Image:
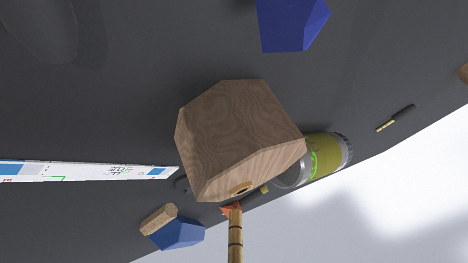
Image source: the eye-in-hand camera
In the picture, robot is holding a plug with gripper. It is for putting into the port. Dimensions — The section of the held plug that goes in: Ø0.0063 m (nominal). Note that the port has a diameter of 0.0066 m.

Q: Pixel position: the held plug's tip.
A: (235, 211)
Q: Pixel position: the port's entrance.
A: (242, 191)
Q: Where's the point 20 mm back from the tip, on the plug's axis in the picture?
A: (235, 254)
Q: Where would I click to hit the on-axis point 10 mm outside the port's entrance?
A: (250, 209)
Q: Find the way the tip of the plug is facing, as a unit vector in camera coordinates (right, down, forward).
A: [0.00, -0.61, 0.79]
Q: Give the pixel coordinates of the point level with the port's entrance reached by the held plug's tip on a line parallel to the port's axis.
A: (229, 197)
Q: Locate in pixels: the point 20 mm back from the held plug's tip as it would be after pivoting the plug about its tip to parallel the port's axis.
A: (253, 253)
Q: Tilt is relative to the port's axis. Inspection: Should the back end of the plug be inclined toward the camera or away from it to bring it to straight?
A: The back end should be inclined 27° away from the camera.
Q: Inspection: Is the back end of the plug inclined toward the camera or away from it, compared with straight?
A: The back end is inclined 27° toward the camera.
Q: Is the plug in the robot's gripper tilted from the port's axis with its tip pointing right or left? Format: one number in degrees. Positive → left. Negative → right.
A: -20
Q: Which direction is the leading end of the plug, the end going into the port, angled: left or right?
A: right
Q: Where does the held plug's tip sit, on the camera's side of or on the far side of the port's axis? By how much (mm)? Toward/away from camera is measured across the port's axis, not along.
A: Can't tell exactly from this view: probably between 6.0 mm to the camera's side and 5.0 mm to the far side. A closer look or another angle would help.
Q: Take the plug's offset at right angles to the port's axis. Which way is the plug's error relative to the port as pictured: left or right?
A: Left
